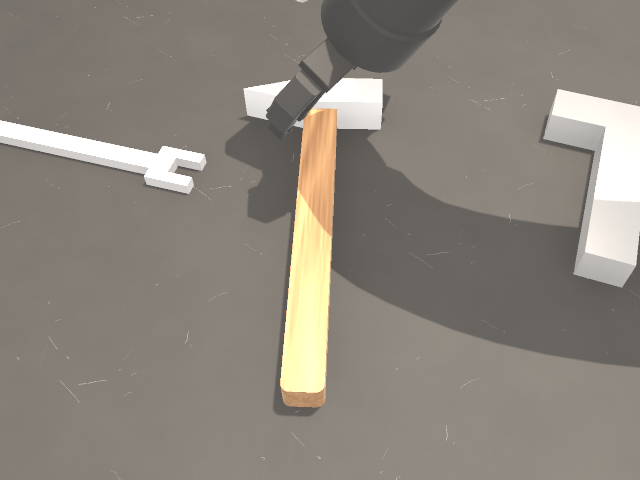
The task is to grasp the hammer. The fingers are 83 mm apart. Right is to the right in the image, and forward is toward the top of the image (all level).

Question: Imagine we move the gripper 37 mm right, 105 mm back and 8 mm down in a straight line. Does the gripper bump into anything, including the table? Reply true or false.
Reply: true
